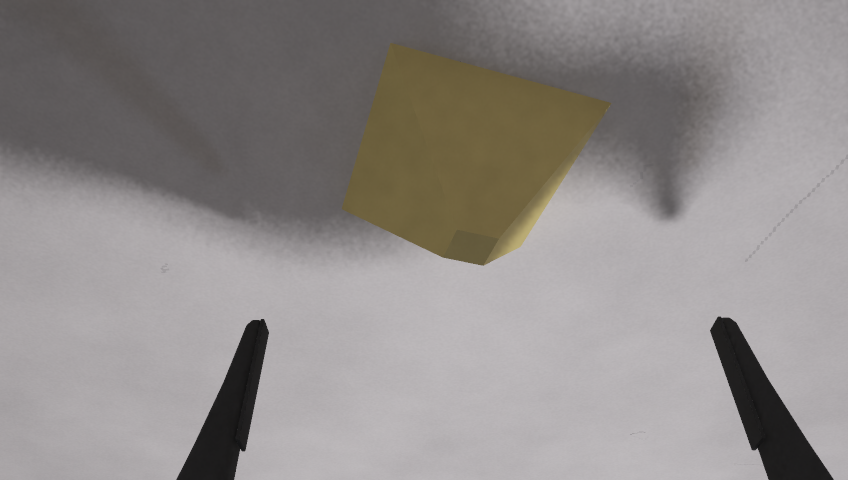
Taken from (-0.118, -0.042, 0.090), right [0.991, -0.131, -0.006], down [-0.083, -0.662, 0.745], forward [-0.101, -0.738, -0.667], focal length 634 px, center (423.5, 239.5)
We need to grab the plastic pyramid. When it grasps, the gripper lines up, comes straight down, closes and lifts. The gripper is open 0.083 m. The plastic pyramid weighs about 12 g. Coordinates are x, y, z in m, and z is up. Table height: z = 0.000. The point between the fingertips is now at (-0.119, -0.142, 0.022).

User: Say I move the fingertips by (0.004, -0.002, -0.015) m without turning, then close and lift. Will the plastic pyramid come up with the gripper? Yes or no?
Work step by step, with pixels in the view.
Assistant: Open fingertips: (299, 269) and (708, 266)
Their height above the table: 0.008 m
Way in: clear.
Between the pads: nothing. They close 0.003 m to the side of it.
Answer: No
